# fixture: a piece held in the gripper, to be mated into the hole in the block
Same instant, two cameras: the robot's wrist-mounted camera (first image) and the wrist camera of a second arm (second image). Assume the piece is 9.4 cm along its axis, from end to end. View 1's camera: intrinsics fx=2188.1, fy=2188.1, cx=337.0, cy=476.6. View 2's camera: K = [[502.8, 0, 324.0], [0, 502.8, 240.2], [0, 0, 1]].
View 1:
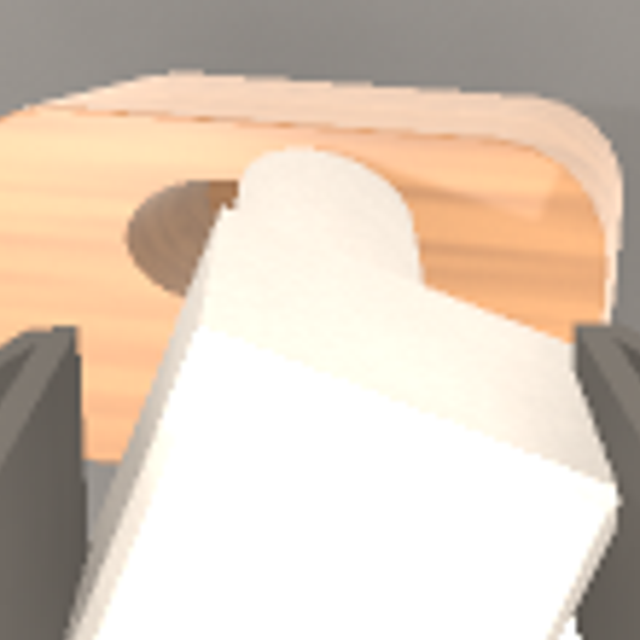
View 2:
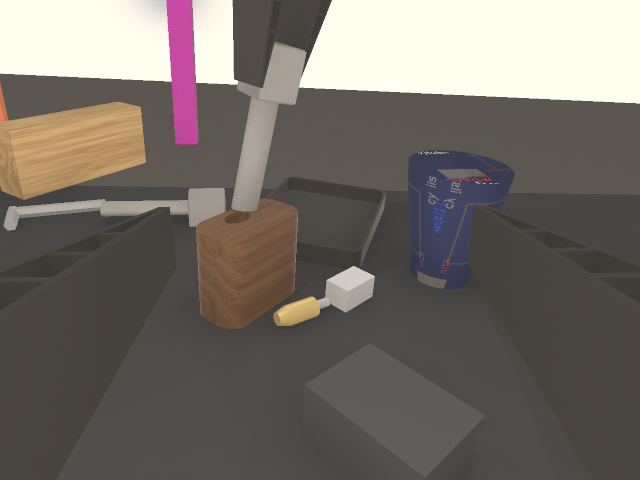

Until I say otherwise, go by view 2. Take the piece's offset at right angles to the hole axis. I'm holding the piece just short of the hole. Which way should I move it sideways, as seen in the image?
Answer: Left.
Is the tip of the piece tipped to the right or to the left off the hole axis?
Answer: Left
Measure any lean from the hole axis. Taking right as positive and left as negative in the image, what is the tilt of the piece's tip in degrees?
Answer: -10°
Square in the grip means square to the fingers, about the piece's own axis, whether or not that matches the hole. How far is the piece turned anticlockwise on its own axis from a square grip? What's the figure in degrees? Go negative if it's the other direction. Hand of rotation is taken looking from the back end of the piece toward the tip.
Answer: -23
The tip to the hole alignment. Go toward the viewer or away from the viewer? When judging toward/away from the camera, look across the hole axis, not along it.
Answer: Toward
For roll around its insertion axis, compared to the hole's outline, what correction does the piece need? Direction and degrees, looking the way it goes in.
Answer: Counterclockwise 19°
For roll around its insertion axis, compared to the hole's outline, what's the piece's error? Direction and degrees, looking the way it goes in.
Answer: Clockwise 19°
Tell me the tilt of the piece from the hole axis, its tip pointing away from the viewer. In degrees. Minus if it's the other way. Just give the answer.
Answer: -3
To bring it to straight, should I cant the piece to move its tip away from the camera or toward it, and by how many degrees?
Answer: Tip away from the camera, 3°
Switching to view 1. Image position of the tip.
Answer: (326, 211)
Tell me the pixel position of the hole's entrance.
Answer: (219, 242)
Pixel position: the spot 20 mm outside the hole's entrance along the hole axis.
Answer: (172, 273)
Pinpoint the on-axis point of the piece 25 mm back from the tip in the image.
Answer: (327, 280)
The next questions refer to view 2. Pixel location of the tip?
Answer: (244, 208)
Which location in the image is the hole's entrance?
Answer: (237, 217)
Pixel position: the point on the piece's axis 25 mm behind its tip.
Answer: (252, 167)
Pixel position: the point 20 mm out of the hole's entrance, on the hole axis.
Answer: (237, 185)
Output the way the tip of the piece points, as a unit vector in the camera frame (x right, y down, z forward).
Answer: [-0.24, 0.90, 0.36]
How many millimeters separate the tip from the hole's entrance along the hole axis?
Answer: 1.7 mm
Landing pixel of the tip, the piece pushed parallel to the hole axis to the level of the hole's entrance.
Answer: (244, 210)
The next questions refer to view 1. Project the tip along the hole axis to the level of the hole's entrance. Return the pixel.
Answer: (329, 209)
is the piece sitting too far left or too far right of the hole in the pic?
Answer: too far right
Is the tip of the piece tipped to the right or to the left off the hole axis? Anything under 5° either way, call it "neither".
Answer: Left
